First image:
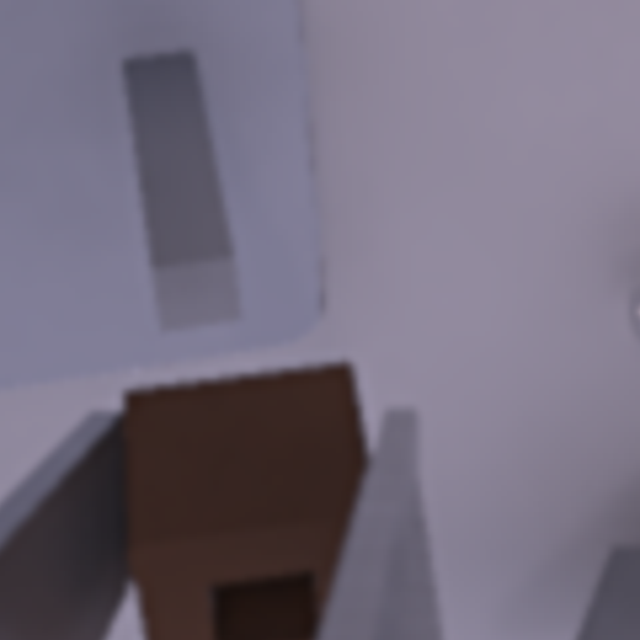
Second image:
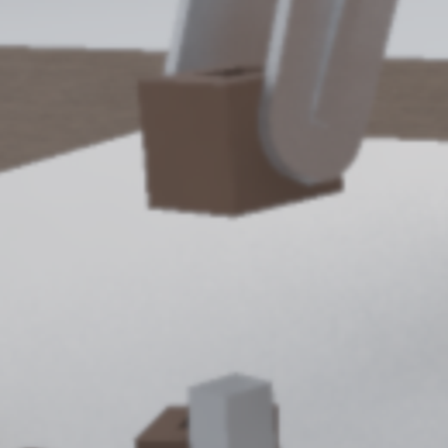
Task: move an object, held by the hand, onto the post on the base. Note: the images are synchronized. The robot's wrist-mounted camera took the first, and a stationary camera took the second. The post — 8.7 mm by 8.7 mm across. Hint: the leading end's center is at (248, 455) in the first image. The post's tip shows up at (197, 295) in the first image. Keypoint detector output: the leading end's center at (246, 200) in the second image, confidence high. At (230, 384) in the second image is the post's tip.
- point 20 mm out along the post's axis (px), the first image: (219, 425)
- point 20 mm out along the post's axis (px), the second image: (224, 252)
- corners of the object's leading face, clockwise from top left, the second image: (143, 209), (257, 184), (347, 192), (234, 219)
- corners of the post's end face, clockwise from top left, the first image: (151, 269), (235, 257), (242, 320), (160, 332)
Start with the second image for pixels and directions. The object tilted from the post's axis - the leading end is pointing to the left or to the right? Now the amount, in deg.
right, 2°
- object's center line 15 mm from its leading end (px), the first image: (261, 575)
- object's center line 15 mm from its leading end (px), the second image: (238, 100)
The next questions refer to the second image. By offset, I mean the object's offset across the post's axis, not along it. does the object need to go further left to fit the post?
yes
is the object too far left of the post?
no
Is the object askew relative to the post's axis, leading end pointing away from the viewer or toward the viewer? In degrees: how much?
toward, 2°
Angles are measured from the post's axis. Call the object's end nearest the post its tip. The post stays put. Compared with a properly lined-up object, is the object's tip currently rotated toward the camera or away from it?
The tip is rotated 2° toward the camera.
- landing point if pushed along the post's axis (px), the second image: (254, 382)
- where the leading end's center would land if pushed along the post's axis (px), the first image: (215, 272)
